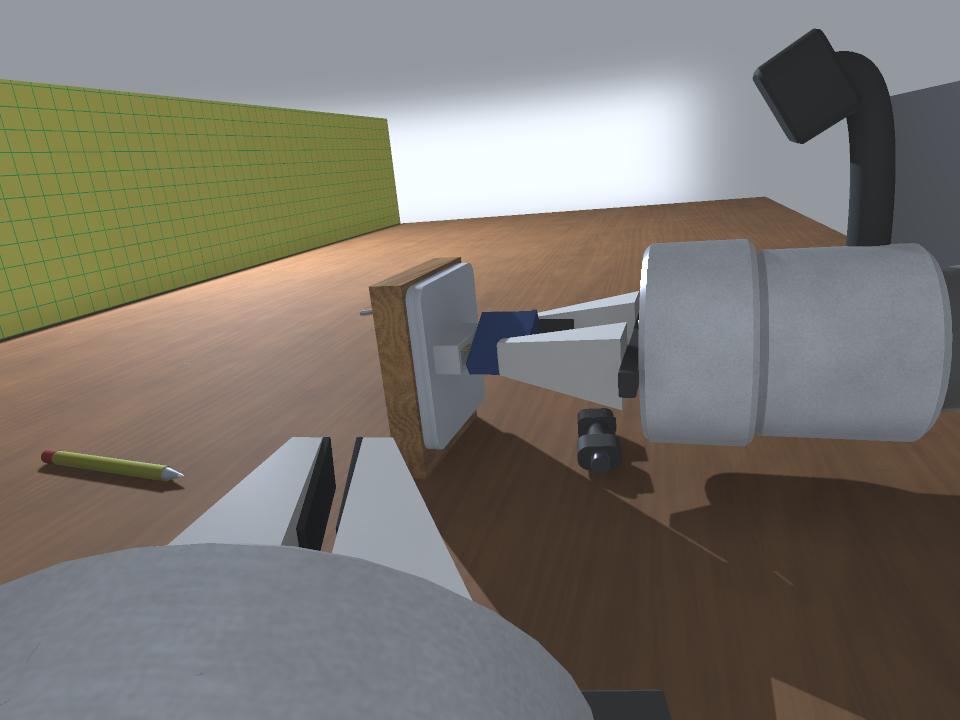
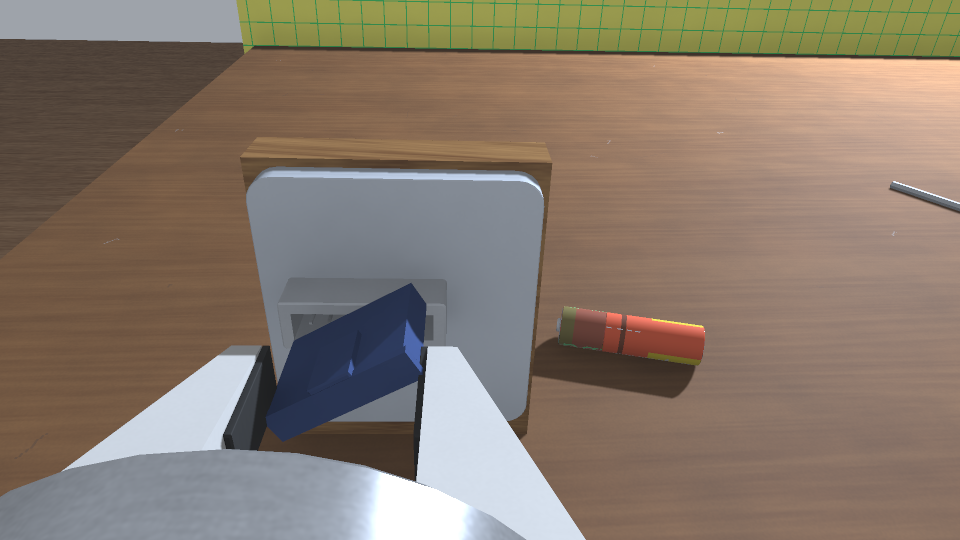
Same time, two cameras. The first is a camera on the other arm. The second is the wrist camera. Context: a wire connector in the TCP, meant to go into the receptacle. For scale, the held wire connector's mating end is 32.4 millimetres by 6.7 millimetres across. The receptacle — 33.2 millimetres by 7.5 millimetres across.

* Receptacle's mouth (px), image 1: (473, 347)
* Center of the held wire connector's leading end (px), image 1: (475, 342)
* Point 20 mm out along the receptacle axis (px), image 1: (516, 347)
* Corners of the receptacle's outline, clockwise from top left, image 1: (460, 350), (483, 329), (485, 344), (462, 366)
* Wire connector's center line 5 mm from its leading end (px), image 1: (486, 342)
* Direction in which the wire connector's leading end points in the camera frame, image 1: [-0.95, -0.01, 0.32]
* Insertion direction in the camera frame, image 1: [-0.95, -0.01, 0.32]
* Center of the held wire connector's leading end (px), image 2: (359, 322)
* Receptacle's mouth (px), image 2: (363, 327)
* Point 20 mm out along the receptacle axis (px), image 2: (350, 383)
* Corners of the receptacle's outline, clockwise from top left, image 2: (290, 313), (433, 315), (433, 340), (294, 339)
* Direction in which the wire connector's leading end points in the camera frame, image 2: [-0.03, -0.51, 0.86]
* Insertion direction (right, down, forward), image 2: [-0.03, -0.51, 0.86]
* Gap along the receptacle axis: 1 mm
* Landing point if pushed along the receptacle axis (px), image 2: (360, 318)
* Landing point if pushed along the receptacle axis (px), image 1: (472, 342)
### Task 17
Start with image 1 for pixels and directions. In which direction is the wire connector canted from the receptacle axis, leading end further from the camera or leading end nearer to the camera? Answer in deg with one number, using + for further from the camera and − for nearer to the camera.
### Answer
0.0
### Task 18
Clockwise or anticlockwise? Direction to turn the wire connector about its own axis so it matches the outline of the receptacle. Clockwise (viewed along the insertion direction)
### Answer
Clockwise
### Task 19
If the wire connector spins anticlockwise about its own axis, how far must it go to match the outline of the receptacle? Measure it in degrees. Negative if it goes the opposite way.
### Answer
-30.3
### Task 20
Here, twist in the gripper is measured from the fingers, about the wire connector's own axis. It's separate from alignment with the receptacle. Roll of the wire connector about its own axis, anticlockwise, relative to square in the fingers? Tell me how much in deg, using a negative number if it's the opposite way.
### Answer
30.3
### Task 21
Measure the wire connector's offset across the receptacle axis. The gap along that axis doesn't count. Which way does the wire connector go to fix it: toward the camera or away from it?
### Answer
Away from the camera, 1 mm.
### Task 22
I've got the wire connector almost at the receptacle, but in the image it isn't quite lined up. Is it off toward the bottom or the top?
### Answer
top
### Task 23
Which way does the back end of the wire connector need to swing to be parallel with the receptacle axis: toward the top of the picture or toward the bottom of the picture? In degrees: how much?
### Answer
0.0°
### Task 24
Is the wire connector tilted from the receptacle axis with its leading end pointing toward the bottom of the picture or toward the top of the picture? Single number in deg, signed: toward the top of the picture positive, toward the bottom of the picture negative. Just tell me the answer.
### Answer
0.0
